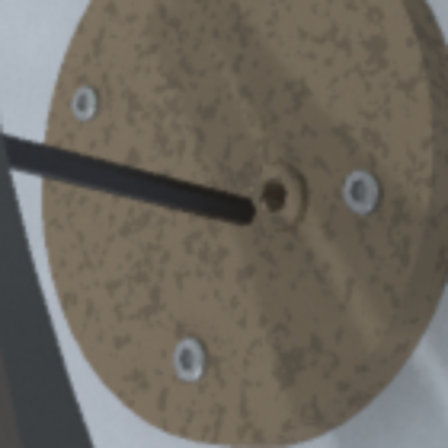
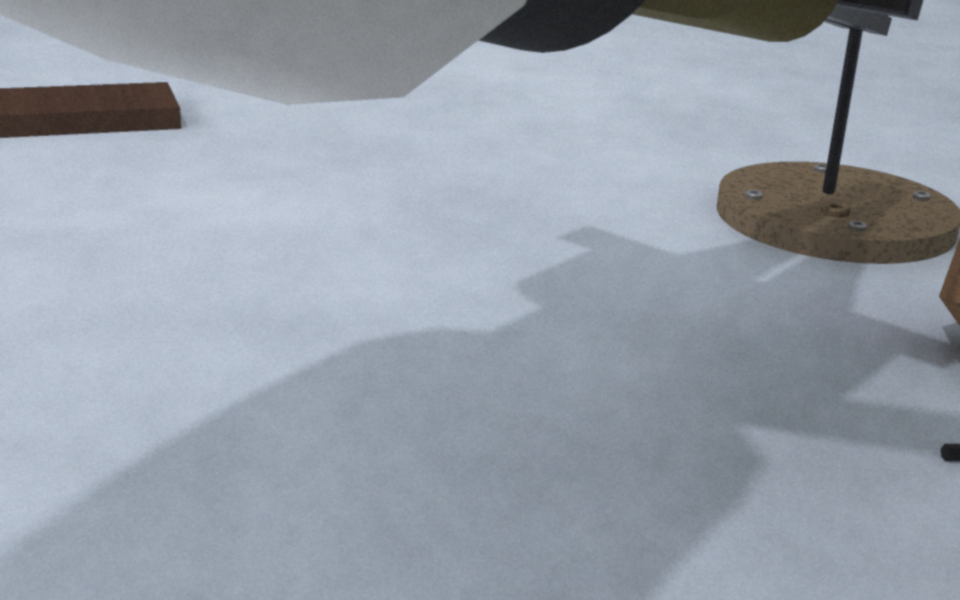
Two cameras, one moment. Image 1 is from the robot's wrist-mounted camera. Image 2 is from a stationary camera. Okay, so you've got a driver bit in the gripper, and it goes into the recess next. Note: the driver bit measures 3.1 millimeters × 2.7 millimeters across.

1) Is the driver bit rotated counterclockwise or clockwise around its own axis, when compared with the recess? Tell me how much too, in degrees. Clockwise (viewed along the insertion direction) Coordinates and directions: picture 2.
Hard to tell from this view: somewhere between 1 deg clockwise and 31 deg counterclockwise. I'd look again from closer, or from another side.
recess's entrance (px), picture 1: (273, 194)
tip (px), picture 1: (247, 212)
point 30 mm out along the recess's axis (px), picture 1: (74, 142)
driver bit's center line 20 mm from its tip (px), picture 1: (115, 178)
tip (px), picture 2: (828, 192)
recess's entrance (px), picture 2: (836, 206)
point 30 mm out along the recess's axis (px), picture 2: (856, 88)
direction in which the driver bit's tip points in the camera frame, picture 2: [-0.05, 0.91, 0.40]
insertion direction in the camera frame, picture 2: [-0.05, 0.91, 0.40]
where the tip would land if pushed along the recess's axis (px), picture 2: (826, 205)
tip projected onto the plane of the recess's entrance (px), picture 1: (267, 217)
